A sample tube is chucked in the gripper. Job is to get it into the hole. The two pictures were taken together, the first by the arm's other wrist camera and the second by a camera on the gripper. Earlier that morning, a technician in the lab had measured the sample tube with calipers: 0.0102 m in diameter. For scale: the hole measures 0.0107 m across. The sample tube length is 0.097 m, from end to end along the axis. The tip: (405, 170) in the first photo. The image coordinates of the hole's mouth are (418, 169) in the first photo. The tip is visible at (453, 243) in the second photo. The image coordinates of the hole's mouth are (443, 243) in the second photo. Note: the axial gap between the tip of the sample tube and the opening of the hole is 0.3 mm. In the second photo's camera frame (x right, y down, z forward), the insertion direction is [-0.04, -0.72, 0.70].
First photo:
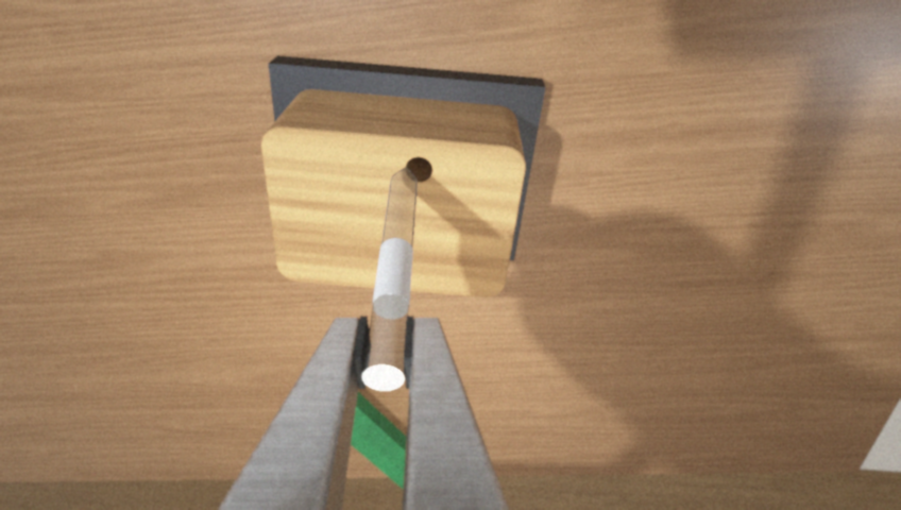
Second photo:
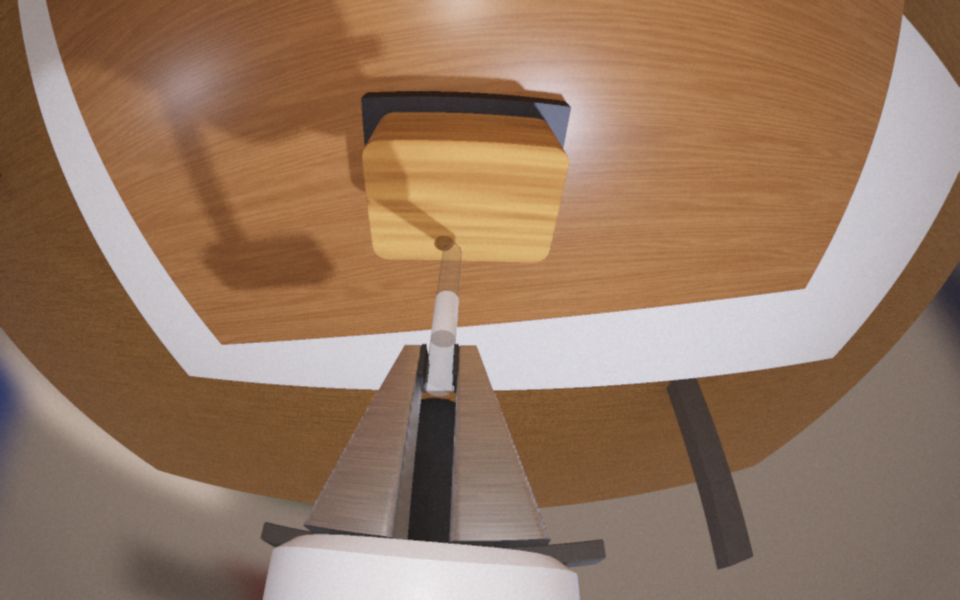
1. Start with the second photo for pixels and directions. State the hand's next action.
Tilt the sample tube's tail end 3° to the right and 5° further from the camera, pivoting on its tip. Move the sample tube 5.2 mm to the left and 0.6 mm further from the camera. Then push it straight in.
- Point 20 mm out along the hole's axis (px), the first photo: (414, 194)
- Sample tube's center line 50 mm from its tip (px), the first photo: (396, 254)
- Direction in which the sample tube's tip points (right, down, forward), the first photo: [0.00, -0.64, 0.77]
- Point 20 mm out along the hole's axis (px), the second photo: (442, 267)
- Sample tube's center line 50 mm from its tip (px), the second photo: (446, 302)
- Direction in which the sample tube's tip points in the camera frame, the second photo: [0.00, -0.64, 0.77]
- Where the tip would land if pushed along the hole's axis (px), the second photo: (453, 242)
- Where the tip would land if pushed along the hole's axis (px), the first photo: (405, 169)
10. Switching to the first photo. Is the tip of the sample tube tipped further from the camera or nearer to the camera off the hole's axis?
Nearer
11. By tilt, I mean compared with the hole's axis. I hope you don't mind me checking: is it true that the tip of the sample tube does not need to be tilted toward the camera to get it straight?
Yes
